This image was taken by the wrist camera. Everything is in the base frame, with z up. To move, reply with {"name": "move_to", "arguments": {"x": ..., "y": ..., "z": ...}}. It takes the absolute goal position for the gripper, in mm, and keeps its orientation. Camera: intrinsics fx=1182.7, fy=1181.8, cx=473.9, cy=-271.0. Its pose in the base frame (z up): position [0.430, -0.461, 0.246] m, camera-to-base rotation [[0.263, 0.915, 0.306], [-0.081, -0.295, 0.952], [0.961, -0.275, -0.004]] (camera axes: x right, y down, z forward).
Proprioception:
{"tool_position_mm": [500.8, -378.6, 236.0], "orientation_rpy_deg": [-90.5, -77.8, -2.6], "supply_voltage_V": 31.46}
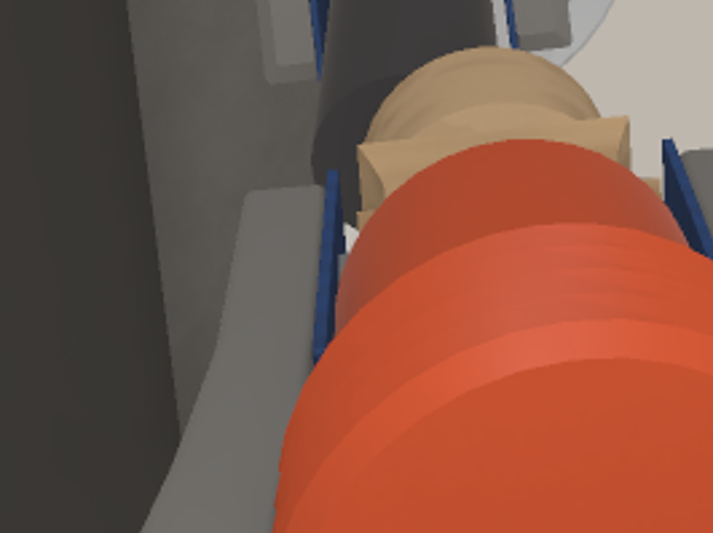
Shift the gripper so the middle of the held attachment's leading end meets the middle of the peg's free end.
{"name": "move_to", "arguments": {"x": 499.9, "y": -376.2, "z": 229.2}}
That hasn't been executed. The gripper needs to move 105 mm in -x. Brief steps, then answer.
Now at [500.8, -378.6, 236.0]
Move by [-105.0, 0.0, 0.0]
x: 500.8 - 105.0 = 395.8
y: -378.6 + 0.0 = -378.6
z: 236.0 + 0.0 = 236.0
Final answer: {"name": "move_to", "arguments": {"x": 395.8, "y": -378.6, "z": 236.0}}
